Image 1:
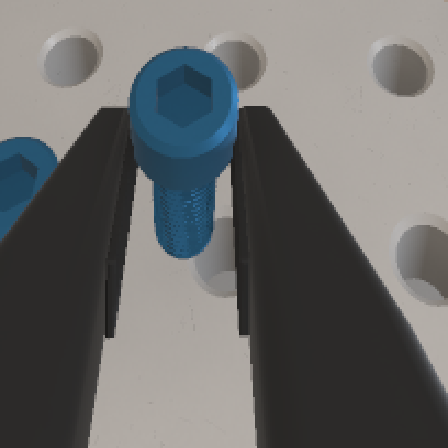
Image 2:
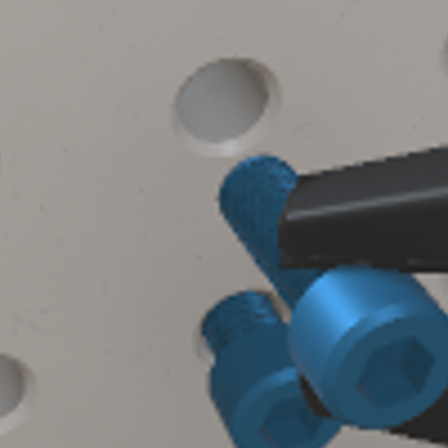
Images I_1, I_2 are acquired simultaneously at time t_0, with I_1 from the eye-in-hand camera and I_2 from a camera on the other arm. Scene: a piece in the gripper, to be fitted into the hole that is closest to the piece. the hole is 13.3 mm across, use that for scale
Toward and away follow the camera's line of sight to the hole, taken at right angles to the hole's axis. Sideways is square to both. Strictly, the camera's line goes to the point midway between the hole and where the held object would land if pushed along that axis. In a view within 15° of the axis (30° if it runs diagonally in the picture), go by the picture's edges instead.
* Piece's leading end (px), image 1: [184, 225]
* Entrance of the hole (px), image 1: [226, 249]
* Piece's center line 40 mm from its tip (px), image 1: [184, 114]
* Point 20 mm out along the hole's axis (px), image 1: [223, 195]
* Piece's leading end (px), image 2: [256, 190]
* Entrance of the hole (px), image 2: [227, 108]
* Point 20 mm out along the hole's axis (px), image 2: [273, 183]
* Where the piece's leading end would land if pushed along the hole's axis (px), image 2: [234, 154]
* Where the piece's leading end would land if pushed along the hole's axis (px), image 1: [186, 251]
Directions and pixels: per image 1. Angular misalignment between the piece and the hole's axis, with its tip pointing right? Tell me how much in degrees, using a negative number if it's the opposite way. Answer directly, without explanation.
-2
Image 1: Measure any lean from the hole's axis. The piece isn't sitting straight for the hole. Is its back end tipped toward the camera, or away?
Toward
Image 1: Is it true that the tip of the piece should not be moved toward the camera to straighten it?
No
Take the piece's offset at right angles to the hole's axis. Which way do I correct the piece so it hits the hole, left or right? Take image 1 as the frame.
right
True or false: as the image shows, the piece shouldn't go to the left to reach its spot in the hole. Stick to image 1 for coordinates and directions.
True
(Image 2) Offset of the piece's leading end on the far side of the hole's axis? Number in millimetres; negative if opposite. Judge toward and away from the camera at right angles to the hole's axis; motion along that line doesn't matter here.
8
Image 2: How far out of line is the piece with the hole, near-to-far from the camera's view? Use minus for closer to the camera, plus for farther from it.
+8 mm
